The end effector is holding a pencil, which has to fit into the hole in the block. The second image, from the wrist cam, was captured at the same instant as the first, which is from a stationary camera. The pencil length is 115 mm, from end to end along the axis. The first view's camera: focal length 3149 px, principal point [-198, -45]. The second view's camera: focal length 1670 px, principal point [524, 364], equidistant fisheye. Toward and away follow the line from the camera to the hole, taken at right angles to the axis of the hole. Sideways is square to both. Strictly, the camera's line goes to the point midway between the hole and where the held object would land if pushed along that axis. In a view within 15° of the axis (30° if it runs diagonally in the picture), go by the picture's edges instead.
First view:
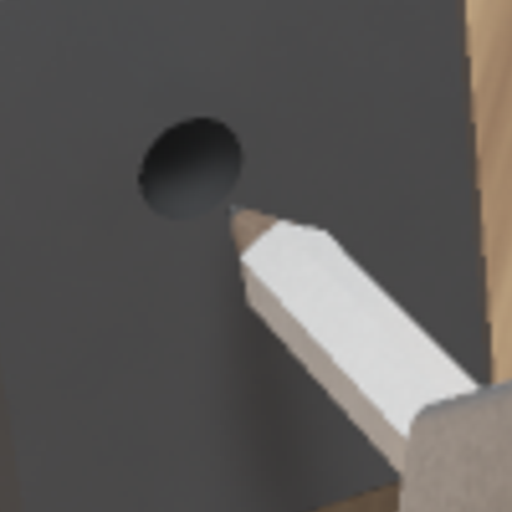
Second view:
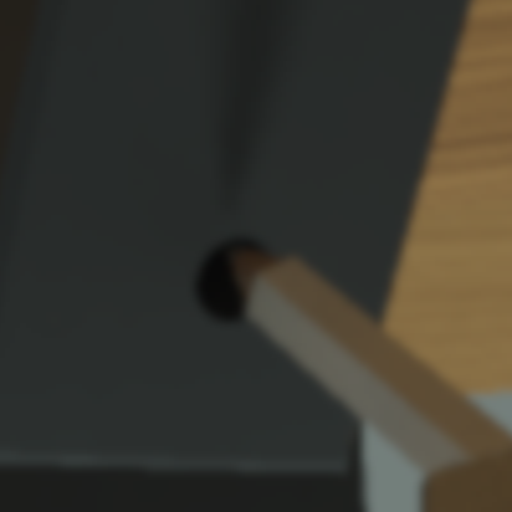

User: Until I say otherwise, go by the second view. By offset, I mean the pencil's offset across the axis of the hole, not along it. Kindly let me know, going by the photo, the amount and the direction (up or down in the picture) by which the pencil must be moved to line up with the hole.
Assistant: Down, 1.8 mm
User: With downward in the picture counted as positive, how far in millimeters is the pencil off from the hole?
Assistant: -1.8 mm
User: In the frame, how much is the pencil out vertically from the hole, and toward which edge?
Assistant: 1.8 mm, toward the top edge
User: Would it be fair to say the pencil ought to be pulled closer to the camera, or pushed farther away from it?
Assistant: pushed
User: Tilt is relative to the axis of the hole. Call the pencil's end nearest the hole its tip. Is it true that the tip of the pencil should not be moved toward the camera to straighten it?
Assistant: Yes
